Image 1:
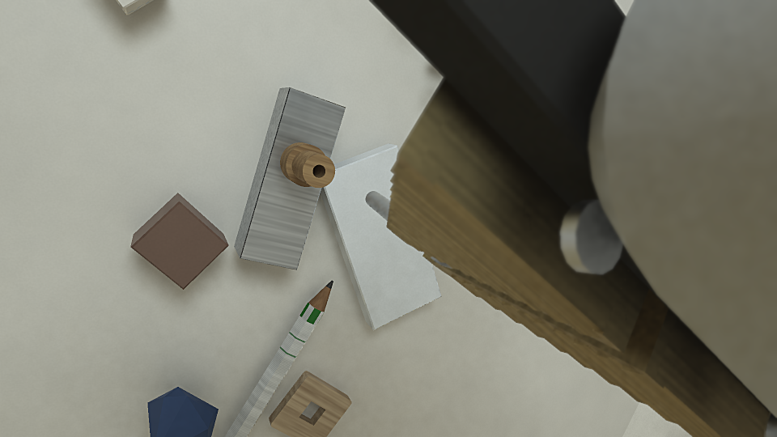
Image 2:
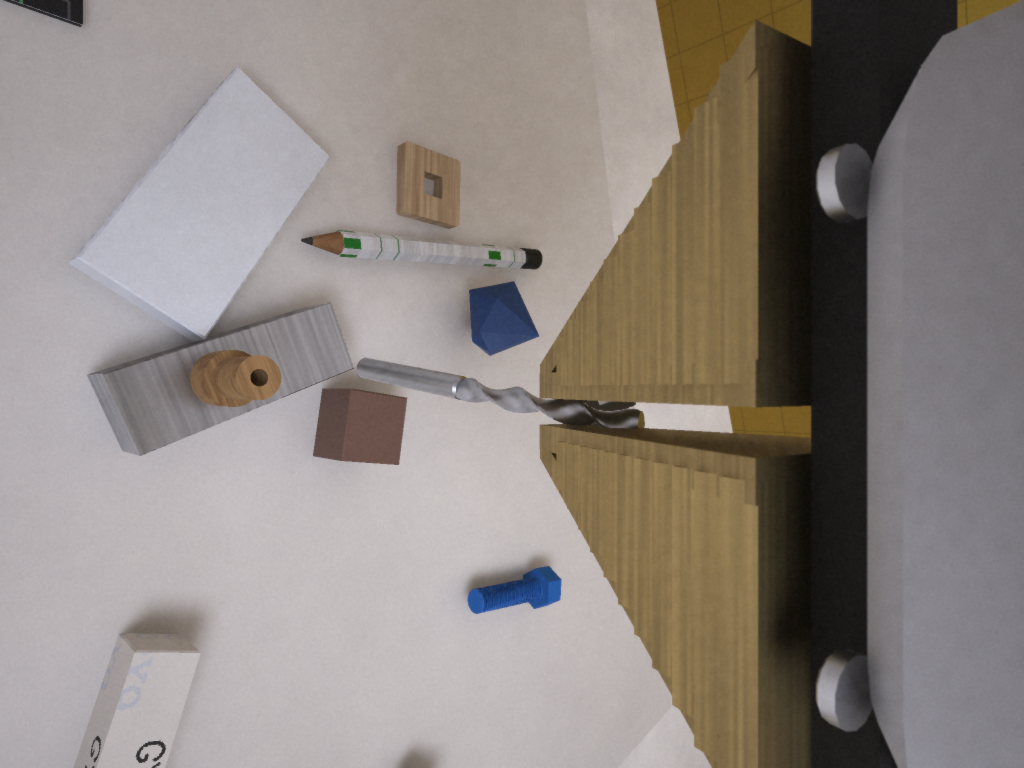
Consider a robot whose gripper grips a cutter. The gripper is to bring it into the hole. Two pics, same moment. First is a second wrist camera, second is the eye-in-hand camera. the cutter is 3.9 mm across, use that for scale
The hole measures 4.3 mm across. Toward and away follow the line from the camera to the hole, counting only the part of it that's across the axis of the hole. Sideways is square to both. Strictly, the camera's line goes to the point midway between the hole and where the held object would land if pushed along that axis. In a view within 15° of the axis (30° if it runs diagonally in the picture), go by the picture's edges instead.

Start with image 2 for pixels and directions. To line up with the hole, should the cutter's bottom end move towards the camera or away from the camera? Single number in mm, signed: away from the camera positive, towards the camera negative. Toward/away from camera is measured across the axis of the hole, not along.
-0.4

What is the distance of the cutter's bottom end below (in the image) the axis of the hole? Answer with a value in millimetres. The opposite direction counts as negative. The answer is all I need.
-1.3

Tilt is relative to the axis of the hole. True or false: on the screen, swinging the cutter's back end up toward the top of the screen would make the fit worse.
False

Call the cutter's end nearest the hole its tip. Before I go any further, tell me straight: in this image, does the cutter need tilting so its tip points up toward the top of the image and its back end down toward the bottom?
No

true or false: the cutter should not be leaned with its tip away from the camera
false

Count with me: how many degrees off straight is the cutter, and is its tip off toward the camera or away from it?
4 degrees, toward the camera.
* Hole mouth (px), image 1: (319, 171)
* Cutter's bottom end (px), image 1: (373, 198)
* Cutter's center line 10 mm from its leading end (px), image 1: (381, 205)
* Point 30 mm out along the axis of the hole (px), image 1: (348, 184)
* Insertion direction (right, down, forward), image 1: [-0.39, -0.20, 0.90]
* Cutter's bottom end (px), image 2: (364, 367)
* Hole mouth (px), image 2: (259, 377)
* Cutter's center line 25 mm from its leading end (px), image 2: (457, 387)
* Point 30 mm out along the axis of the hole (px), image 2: (319, 375)
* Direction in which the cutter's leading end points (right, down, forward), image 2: [-0.76, -0.15, 0.63]
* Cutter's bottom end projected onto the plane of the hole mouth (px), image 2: (260, 372)
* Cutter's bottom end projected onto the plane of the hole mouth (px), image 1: (321, 174)
